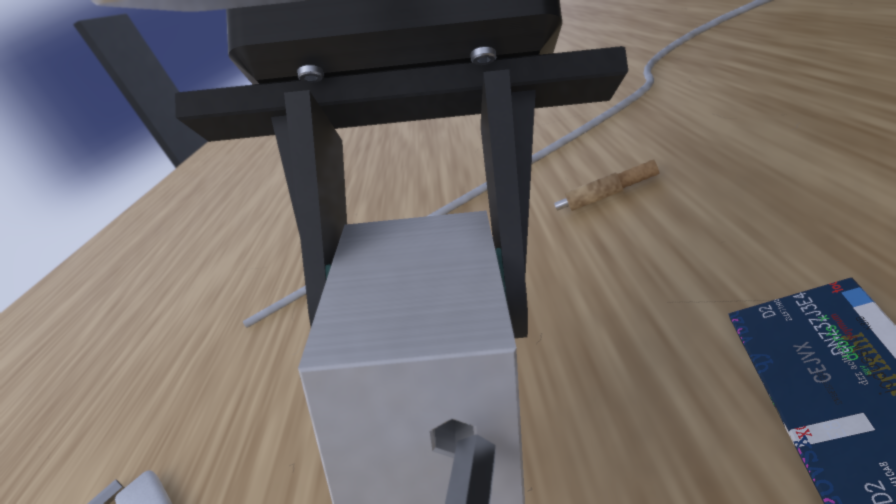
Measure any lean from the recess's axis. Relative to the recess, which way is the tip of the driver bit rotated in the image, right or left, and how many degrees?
Right, 10 degrees

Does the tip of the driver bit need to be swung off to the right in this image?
No.

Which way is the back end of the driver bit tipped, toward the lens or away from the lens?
Toward the lens

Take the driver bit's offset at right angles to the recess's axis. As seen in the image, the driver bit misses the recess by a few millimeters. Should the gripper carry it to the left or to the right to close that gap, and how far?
To the left, 3.1 mm

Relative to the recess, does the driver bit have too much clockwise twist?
Yes.

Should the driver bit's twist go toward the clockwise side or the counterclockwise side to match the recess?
counterclockwise
